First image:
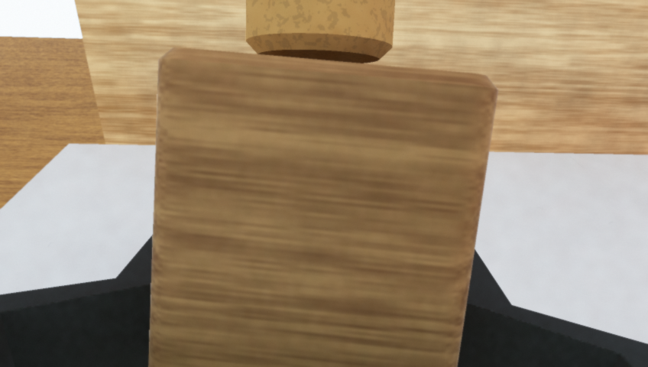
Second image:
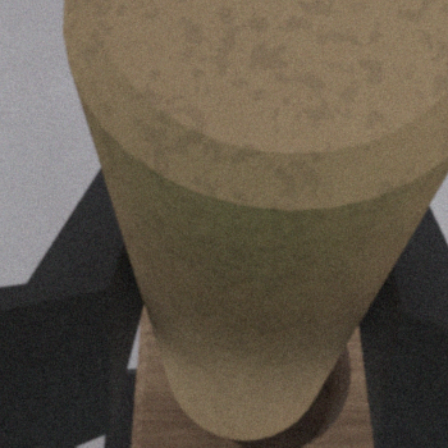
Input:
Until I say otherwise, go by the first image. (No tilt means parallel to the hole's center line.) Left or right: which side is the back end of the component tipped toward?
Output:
Left
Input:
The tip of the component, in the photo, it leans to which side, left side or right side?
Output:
right
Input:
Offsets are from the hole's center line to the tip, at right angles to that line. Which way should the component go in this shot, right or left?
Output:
It should go right.
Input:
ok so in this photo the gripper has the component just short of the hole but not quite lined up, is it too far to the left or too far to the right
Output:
too far to the left
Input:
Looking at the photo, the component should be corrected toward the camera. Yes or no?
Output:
Yes
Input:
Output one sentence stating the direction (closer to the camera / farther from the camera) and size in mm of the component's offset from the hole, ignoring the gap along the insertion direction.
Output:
The component is 0.6 mm farther from the camera.
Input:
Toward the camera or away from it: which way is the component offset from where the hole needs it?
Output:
Away
